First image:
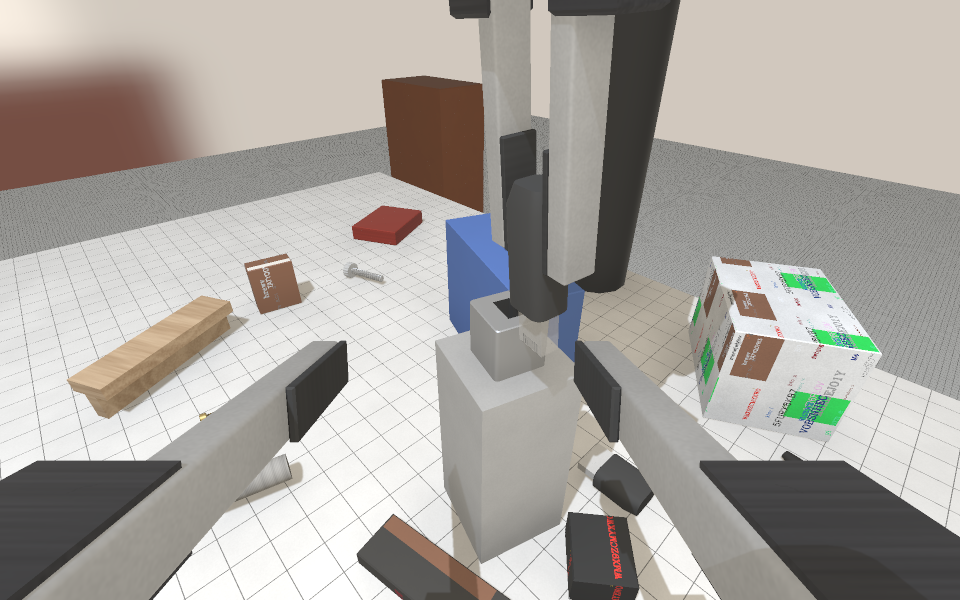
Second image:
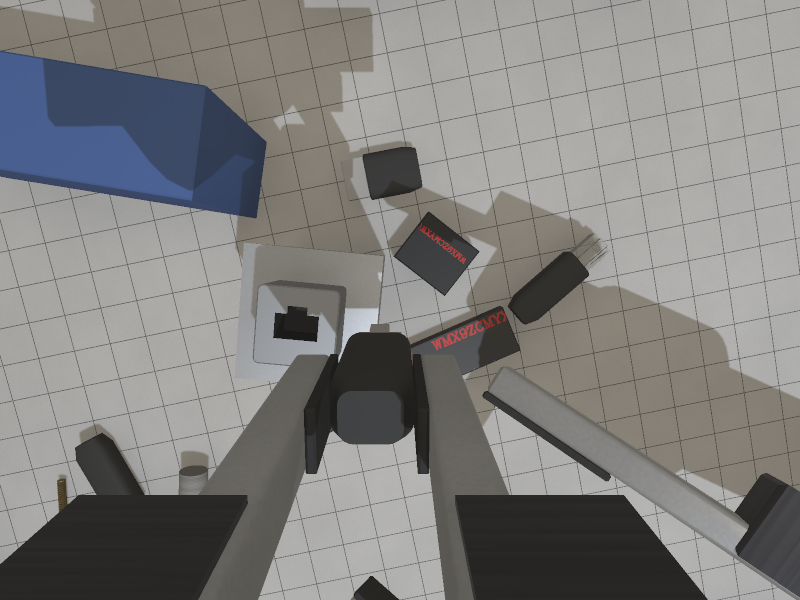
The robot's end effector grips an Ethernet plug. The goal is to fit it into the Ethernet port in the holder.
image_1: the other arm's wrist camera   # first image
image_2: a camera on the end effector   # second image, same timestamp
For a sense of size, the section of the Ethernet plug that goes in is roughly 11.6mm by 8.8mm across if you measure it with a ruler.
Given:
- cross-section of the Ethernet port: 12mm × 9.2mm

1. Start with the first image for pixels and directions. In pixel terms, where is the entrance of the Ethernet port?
[508, 308]

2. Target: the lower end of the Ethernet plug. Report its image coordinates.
[538, 344]

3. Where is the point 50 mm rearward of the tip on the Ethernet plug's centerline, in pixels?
[538, 196]

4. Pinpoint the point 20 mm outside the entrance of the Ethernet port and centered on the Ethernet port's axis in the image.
[510, 259]

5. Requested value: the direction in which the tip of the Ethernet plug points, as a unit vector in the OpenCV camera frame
[0.07, 0.83, 0.56]

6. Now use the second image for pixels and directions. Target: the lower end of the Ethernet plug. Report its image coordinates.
[380, 343]

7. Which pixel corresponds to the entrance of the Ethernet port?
[296, 327]

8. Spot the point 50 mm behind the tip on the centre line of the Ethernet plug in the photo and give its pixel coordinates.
[371, 410]

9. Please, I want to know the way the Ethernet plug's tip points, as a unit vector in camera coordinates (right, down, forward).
[0.00, -0.17, 0.99]

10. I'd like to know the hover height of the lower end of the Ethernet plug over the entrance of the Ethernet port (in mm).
0.5 mm

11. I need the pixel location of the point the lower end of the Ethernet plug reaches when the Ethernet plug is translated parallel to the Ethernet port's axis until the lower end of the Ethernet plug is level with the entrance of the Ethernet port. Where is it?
[380, 343]

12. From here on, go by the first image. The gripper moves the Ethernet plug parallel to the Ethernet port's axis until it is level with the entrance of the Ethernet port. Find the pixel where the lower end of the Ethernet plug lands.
[538, 345]

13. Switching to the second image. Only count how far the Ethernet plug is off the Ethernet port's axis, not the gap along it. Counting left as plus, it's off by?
-23.0 mm

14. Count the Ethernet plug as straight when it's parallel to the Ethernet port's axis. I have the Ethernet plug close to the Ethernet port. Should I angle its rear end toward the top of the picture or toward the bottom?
Top

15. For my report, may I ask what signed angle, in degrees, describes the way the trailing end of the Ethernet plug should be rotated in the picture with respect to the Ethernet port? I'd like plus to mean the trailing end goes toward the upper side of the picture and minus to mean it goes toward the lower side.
+4.4°

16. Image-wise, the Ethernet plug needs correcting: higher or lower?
Higher

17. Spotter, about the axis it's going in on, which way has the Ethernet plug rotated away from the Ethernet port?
Counterclockwise

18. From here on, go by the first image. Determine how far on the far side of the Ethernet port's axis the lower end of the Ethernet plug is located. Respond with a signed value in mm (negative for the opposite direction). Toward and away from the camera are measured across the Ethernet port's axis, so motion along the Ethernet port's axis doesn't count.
-20.8

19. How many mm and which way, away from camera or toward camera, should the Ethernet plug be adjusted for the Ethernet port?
20.8 mm away from the camera.

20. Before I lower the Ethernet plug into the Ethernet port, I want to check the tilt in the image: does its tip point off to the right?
Yes

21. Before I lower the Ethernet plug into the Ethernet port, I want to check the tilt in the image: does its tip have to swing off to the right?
No
